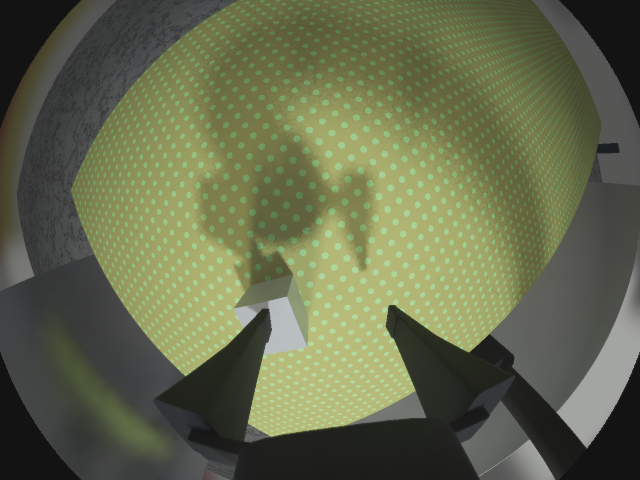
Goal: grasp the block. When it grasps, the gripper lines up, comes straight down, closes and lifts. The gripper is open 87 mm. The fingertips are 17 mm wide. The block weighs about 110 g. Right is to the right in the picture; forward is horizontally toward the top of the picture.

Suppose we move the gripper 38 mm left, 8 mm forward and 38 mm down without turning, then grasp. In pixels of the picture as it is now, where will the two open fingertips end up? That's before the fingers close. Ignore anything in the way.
(238, 288) and (333, 289)

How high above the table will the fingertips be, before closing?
22 mm

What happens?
It's held firmly, and lifts cleanly.

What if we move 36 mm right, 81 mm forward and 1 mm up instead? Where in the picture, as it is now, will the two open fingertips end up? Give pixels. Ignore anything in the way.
(320, 206) and (441, 209)

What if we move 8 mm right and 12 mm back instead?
(282, 333) and (394, 327)
